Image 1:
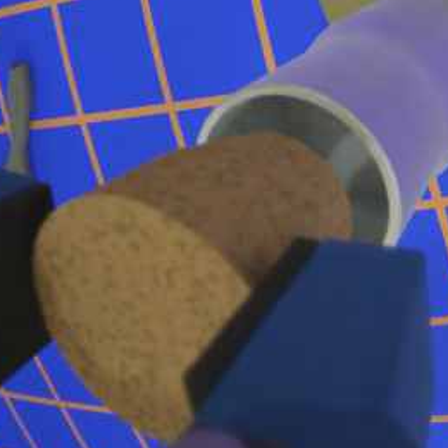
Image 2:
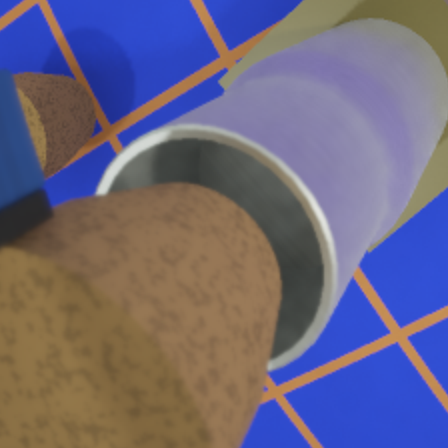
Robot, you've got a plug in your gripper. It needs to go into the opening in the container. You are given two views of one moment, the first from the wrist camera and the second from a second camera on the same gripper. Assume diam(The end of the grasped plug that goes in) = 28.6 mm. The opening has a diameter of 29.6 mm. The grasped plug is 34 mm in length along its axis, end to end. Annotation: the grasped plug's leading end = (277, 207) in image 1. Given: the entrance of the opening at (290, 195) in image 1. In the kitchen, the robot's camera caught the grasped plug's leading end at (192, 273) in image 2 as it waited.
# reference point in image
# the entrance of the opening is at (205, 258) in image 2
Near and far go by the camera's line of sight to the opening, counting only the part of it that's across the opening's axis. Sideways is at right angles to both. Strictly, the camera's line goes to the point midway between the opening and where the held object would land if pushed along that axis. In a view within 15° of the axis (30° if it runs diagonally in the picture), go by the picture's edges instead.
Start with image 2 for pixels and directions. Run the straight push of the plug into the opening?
Yes. It's lined up and straight, so push it straight in.
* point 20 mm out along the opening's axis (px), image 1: (229, 257)
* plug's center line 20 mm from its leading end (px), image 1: (212, 274)
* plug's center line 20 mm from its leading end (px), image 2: (116, 348)
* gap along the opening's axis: 4.5 mm
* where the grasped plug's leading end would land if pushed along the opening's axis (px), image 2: (206, 259)
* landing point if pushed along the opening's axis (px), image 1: (289, 194)
